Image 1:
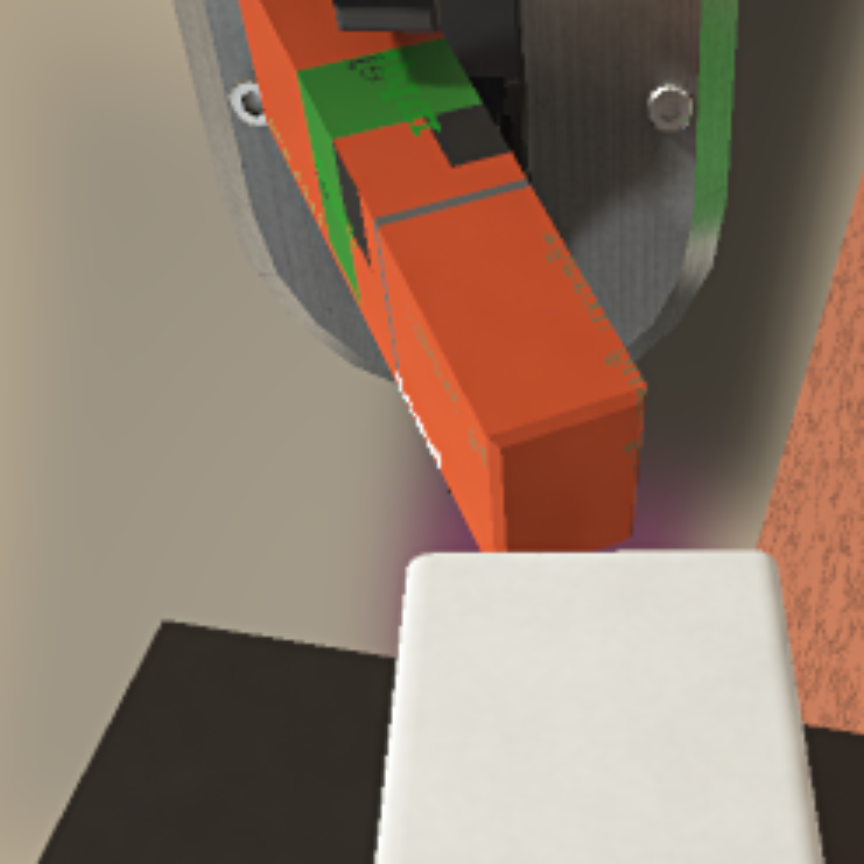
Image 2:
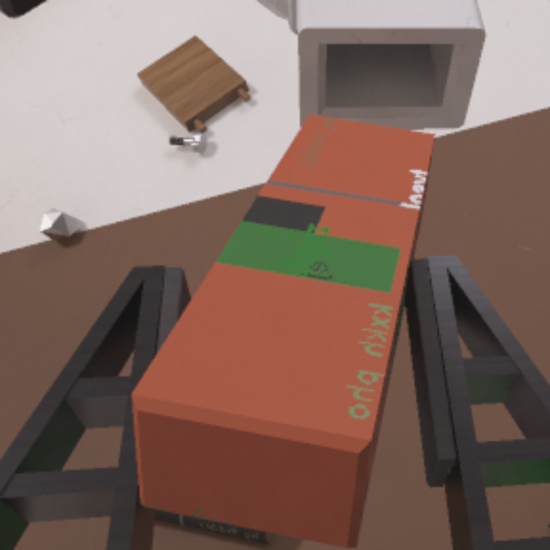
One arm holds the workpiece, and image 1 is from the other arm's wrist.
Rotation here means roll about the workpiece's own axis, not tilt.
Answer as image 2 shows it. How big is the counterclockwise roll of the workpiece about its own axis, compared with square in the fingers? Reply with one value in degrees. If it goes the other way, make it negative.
-4
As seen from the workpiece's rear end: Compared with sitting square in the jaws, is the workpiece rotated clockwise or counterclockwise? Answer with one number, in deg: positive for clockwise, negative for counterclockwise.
4
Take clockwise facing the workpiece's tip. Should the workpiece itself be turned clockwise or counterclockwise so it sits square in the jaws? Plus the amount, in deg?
4° clockwise
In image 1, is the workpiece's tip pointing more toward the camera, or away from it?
toward
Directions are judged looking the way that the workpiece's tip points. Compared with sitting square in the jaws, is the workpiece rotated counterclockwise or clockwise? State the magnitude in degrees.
4° clockwise
